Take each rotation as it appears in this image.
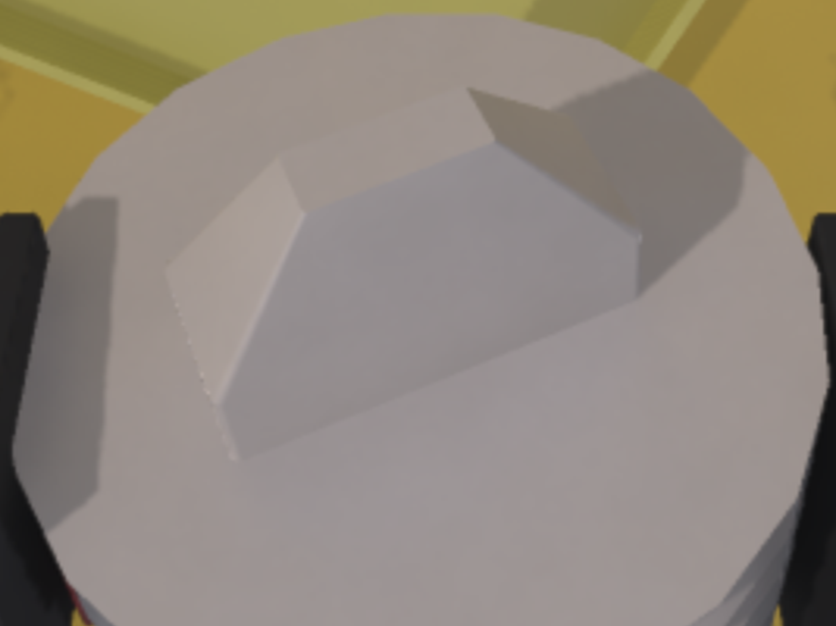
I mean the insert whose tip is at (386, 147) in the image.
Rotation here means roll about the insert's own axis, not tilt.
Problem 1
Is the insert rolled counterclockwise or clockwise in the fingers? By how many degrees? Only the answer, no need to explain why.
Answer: 22.5° counterclockwise

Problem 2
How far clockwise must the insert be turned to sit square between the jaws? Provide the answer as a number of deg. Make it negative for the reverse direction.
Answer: +22.5

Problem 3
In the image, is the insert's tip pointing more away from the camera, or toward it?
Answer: Toward
